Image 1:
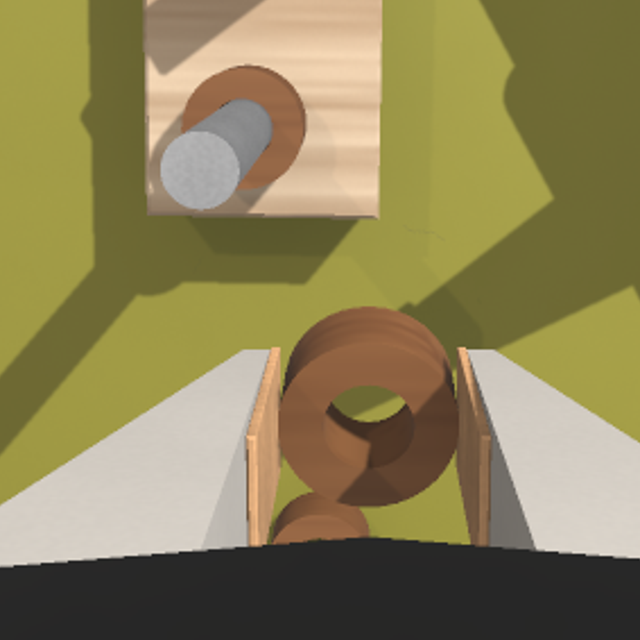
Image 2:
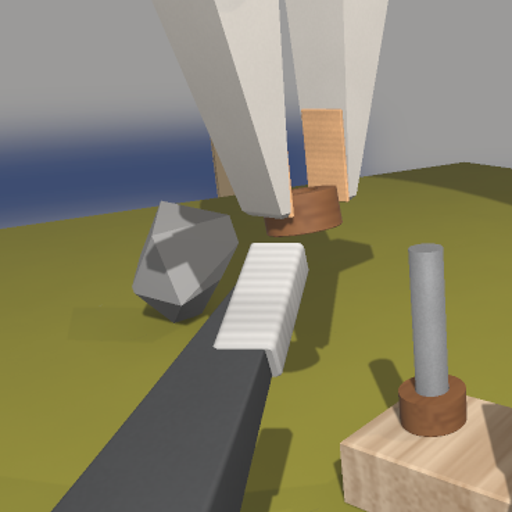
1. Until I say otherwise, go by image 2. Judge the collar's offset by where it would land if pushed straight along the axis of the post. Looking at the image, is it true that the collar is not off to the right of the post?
Yes
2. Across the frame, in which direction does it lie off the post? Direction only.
left
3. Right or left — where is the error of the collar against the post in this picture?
Left
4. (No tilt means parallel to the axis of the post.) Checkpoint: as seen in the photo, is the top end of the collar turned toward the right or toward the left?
left
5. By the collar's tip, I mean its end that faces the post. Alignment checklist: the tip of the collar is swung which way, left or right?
right
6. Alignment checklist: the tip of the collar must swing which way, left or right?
left
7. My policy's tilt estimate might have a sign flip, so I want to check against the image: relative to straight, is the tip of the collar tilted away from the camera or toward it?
The tip is tilted toward the camera.
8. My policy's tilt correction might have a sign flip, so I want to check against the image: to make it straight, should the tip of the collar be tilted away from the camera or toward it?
The tip should be tilted away from the camera.
